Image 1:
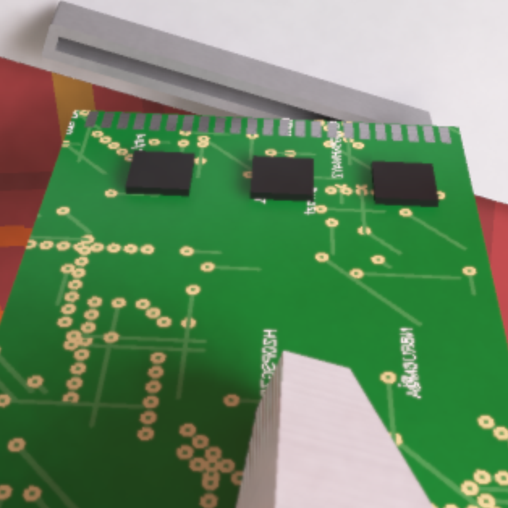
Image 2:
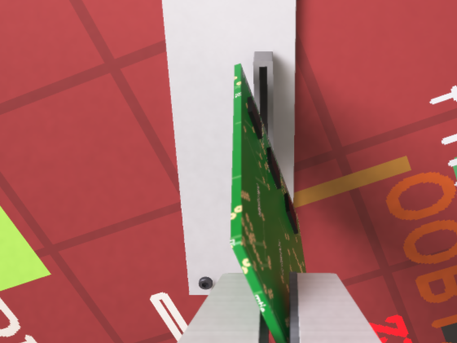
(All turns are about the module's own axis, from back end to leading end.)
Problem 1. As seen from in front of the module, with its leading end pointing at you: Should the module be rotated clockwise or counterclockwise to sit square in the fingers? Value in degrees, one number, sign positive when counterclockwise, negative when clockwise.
17
